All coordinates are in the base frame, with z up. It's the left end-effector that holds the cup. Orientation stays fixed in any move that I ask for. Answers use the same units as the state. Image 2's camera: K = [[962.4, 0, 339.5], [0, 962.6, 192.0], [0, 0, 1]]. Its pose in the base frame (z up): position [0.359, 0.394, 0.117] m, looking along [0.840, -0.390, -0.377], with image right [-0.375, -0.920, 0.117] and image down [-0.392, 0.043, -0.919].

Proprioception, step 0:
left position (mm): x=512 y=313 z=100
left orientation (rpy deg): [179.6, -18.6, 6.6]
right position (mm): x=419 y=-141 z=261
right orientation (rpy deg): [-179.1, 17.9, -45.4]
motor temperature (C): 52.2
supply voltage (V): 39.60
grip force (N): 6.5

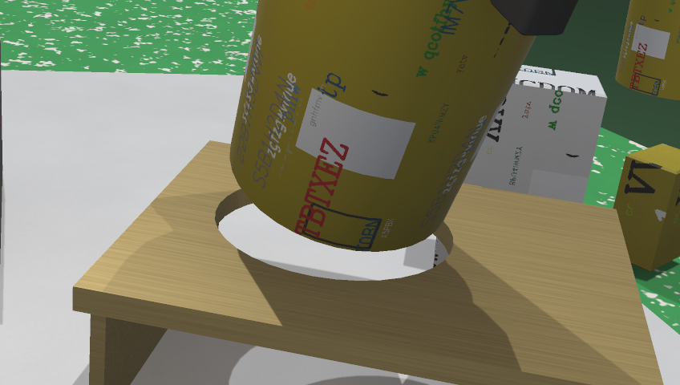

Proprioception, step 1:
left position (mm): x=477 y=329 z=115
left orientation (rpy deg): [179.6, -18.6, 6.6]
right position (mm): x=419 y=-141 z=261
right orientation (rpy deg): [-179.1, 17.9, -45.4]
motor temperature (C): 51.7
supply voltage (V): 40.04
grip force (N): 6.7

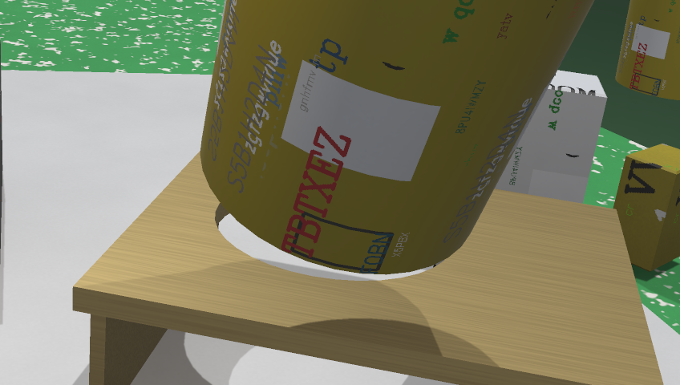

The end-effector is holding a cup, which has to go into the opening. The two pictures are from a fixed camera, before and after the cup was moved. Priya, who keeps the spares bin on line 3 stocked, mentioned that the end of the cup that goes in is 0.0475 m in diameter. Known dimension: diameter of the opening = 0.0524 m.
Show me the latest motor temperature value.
51.7 C
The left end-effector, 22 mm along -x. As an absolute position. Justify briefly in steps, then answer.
Now at x=477 y=329 z=115
Move by x=-22 y=0 z=0
x: 477 - 22 = 455
y: 329 + 0 = 329
z: 115 + 0 = 115
=> x=455 y=329 z=115
